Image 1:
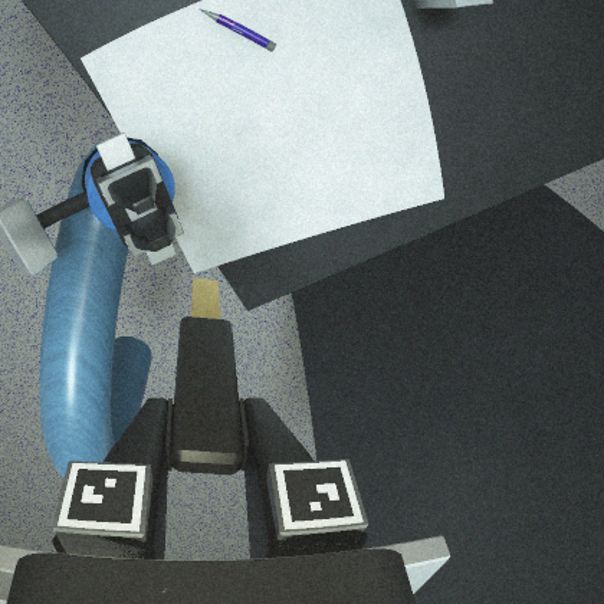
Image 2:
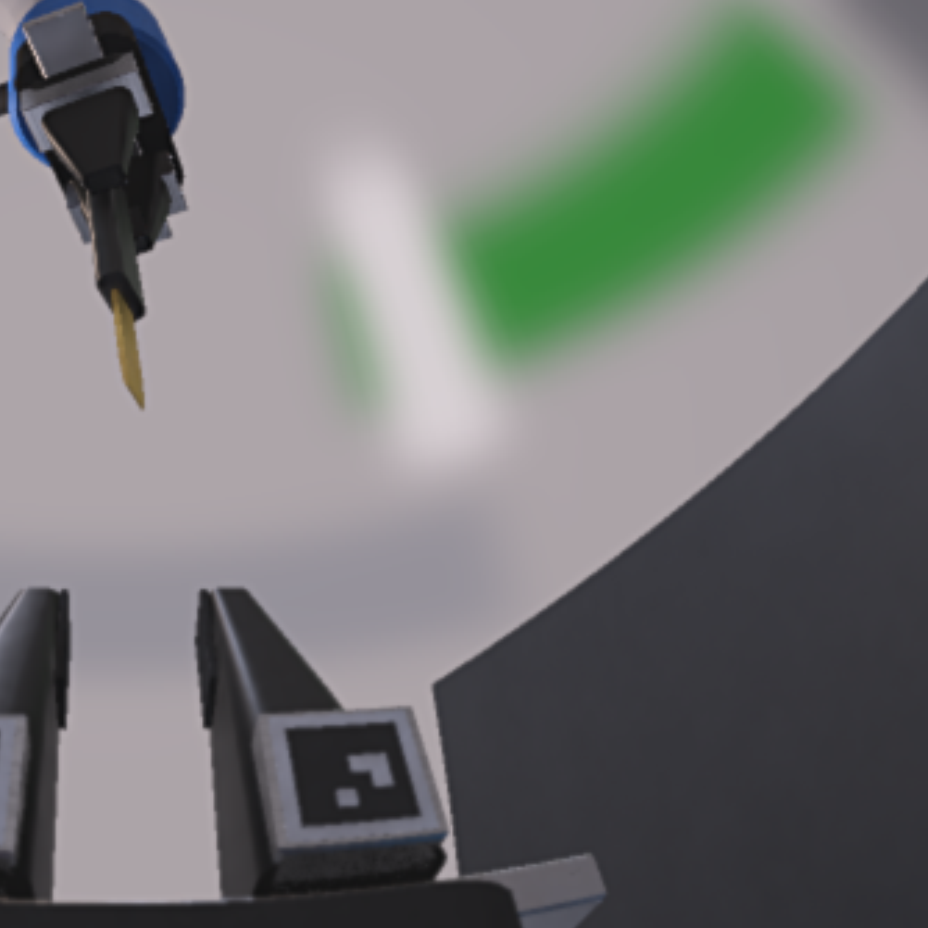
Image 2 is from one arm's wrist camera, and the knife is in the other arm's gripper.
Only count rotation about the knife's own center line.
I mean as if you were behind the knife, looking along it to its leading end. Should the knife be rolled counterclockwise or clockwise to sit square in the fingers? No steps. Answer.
Counterclockwise
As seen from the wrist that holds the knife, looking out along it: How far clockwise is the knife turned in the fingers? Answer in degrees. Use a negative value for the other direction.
5.4
